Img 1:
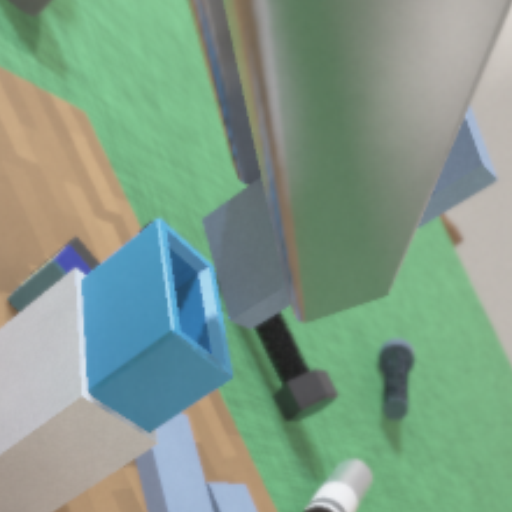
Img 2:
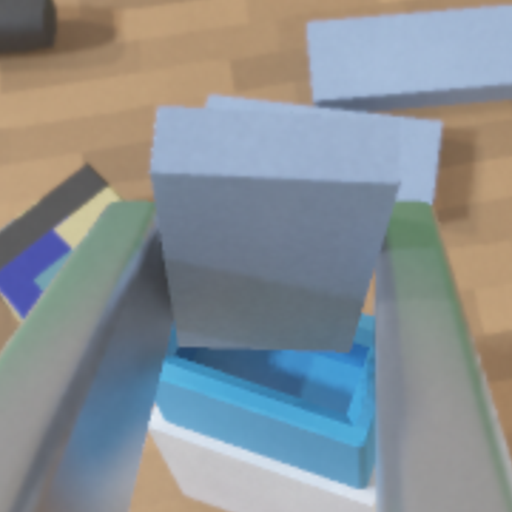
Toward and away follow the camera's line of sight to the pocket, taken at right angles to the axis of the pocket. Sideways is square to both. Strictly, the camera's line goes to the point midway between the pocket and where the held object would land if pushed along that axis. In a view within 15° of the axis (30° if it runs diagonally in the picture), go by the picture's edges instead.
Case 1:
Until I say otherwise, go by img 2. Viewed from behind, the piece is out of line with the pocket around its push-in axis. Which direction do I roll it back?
Clockwise

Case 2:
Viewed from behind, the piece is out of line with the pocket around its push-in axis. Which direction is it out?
Counterclockwise

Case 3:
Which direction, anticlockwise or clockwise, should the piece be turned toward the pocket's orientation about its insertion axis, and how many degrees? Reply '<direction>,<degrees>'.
clockwise,19

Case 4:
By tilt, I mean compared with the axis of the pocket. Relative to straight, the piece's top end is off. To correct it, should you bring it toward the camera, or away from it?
away

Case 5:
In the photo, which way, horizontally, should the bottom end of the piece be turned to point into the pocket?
Right
